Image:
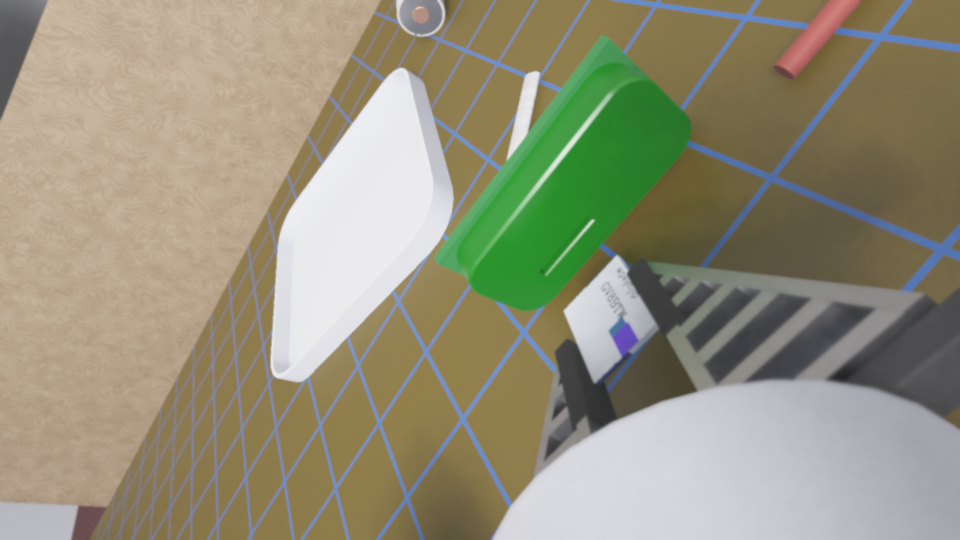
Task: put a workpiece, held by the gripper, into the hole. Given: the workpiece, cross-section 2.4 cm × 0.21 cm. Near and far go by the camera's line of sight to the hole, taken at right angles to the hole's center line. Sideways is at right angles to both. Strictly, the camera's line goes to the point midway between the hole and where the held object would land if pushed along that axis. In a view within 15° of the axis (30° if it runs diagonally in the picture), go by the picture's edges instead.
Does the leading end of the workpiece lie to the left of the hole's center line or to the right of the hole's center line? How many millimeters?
Left, 1 mm

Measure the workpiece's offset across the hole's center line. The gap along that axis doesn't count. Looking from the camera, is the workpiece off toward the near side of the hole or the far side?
Near side

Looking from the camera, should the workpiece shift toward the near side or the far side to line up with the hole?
Far side

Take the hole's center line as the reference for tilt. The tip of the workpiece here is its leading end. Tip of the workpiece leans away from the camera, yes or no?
Yes

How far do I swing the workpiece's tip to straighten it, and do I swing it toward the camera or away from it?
14°, toward the camera

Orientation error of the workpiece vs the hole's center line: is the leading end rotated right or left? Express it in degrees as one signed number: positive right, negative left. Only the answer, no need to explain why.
6

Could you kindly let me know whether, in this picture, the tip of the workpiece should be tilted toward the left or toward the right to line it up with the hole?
The tip should be tilted toward the left.
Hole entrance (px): (566,246)
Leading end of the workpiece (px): (591,284)
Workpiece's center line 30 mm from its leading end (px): (626,348)
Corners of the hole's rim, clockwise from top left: (587,217), (592,220), (545,274), (540,272)
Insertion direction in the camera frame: [-0.33, -0.59, 0.74]
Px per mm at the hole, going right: 3.0
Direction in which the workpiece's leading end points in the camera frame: [-0.11, -0.51, 0.86]
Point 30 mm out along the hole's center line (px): (611,303)
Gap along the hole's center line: 23 mm
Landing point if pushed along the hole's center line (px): (558,242)
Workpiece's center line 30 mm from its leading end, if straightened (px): (648,355)
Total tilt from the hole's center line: 15°
